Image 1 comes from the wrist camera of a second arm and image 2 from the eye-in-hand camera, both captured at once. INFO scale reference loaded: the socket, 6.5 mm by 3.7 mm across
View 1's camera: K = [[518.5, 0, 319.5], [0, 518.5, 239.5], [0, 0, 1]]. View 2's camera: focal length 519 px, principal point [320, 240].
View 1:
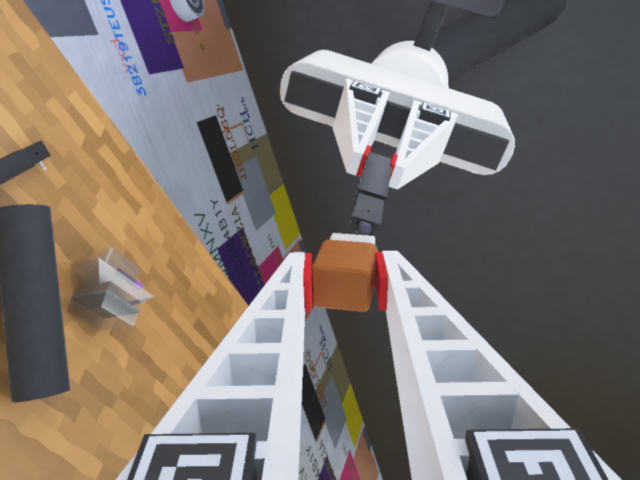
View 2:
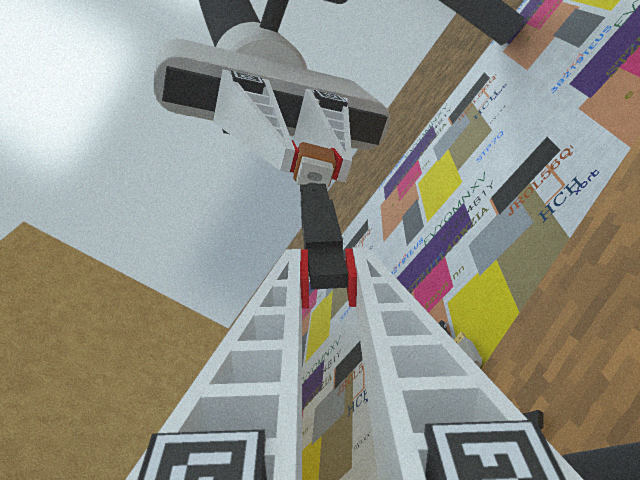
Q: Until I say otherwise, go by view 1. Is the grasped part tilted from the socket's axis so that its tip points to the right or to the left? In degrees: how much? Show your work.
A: Tip at [362, 234]
50 mm back along its center line: [374, 179]
If it were straight, that would be at [379, 180]
The difference has a component of 5.1 px to the left
At about 2.41 px/mm, that's 5.1 / 2.41 = 2.1 mm
Its tail end leans asin(2.1 / 50) = 2° that way, so its tip points to the right
Final answer: right, 2°
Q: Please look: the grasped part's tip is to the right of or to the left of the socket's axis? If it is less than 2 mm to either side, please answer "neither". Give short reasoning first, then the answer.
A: Tip at [362, 234], socket at [353, 249]
Gap along the axis ≈ 10.7 mm
Pushed straight in, it lands at [358, 249]
Its miss has a component of 4.7 px to the right
Scale that way ≈ 3.19 px/mm
Offset = 4.7 / 3.19 = 1.5 mm
Final answer: neither
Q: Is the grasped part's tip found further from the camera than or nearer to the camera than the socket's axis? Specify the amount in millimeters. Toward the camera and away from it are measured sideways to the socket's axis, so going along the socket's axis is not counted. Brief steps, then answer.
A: View 1: tip at [362, 234], socket at [353, 249]
View 2: tip at [312, 184], socket at [315, 176]
Let g be the gap along the axis, d the offset away from view 1's camera, and s the offset to the right in view 1
s ≈ 1.5 mm
In view 1 it looks 5.7 mm out along the axis: 0.5 g - 0.87 d + 0.01 s = 5.7
In view 2 it looks 3.1 mm out along the axis: 0.34 g + 0.94 d - 0.07 s = 3.1
Solving: g = 10.6 mm, d = -0.4 mm
Final answer: nearer, 0.4 mm
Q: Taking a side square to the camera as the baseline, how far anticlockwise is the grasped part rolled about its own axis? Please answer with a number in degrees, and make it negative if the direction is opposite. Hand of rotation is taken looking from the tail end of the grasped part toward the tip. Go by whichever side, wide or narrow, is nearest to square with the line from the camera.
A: 6
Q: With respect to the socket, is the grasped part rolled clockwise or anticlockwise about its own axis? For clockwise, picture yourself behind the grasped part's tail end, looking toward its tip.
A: anticlockwise
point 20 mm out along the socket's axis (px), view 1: [362, 221]
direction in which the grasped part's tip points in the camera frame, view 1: [-0.17, 0.47, -0.87]
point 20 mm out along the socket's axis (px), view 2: [316, 194]
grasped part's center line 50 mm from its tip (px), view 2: [322, 241]
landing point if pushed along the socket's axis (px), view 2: [311, 175]
